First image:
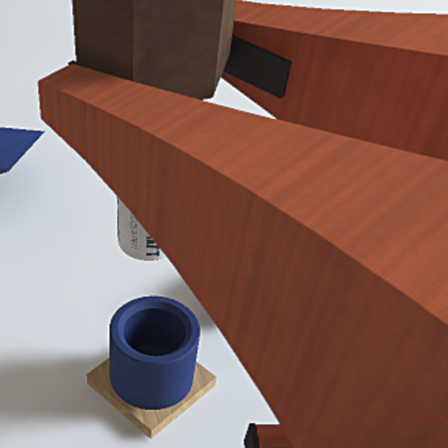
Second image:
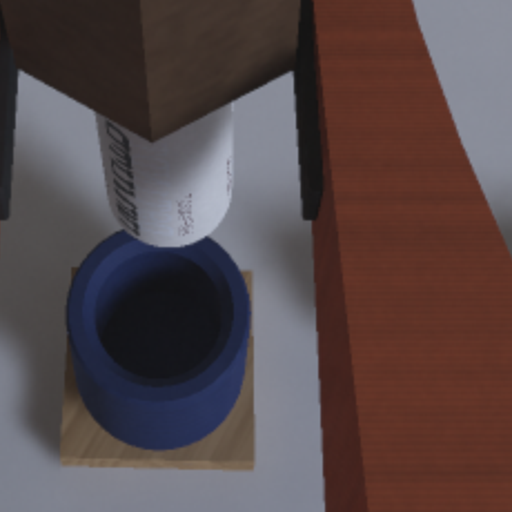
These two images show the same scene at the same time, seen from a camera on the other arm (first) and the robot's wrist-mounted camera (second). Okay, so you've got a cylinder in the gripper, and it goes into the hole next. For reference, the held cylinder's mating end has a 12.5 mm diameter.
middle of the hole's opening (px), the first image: [154, 328]
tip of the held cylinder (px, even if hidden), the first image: [148, 242]
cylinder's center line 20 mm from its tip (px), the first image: [151, 159]
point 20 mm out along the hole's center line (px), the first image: [159, 262]
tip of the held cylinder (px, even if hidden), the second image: [169, 190]
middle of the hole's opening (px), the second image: [158, 309]
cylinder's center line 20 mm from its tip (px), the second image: [163, 99]
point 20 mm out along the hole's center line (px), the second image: [156, 240]
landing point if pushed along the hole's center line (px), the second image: [170, 270]
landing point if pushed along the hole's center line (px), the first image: [144, 314]
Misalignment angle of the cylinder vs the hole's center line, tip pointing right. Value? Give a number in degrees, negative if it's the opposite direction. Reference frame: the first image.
1
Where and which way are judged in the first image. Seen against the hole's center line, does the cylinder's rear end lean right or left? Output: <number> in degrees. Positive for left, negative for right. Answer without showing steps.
1
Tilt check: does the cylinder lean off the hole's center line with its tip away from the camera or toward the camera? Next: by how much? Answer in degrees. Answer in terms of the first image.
1° away
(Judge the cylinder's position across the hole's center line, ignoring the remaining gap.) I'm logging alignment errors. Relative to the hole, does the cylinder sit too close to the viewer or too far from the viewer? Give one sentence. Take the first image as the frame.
It sits too far from the viewer.
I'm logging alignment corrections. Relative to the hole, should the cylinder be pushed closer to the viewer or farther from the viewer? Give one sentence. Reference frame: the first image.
It should be pushed closer to the viewer.
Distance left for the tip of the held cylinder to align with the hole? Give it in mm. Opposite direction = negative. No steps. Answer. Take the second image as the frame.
1
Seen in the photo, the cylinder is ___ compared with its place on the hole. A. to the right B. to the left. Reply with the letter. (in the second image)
A
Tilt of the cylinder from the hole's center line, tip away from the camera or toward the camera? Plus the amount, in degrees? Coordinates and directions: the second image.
0°
